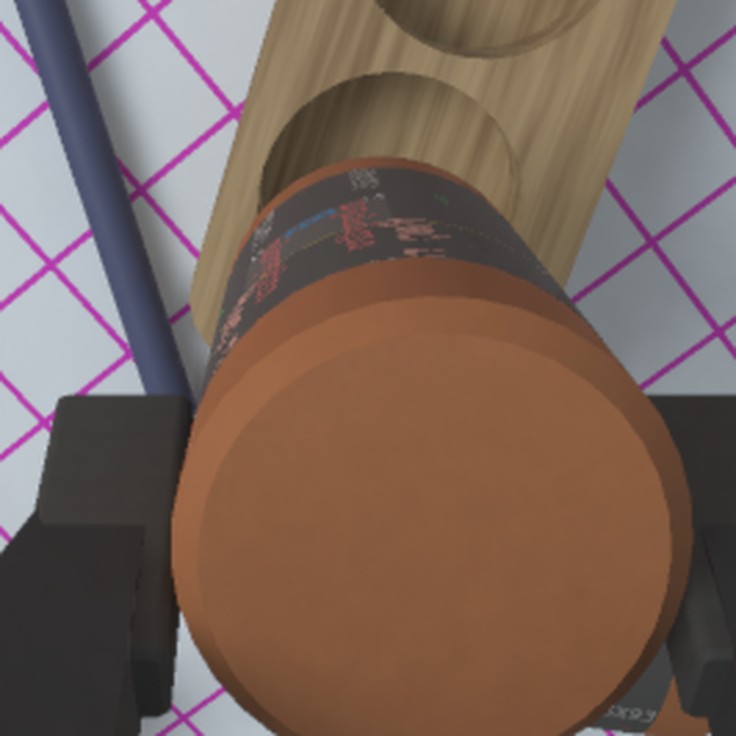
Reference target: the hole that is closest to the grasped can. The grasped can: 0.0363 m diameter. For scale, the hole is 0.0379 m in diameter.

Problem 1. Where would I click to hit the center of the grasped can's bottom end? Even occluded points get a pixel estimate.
(378, 306)

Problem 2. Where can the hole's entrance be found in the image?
(390, 207)

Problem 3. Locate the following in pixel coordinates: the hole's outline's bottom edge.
(388, 334)

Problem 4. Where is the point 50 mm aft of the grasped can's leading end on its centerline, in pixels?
(408, 444)

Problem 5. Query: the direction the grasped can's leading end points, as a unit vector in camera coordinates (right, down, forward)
[-0.01, -0.28, 0.96]

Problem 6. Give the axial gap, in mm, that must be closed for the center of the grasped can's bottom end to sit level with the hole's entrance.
Hard to tell from nearly end-on: probably 32 to 53 mm. A side view would settle it.

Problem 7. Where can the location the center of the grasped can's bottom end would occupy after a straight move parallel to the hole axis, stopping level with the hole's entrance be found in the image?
(367, 239)

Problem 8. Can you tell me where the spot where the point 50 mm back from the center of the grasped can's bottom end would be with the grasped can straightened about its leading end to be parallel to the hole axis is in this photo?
(404, 467)

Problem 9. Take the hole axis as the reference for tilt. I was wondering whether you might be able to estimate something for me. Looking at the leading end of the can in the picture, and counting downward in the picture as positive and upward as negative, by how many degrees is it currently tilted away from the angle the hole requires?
+2.5°

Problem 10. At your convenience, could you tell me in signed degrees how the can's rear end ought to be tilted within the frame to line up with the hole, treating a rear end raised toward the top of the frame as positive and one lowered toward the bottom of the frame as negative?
-2.5°

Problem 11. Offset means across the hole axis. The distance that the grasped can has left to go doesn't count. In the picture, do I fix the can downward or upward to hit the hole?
Fix it upward in the picture.

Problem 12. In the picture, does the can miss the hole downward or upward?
It misses downward in the picture.
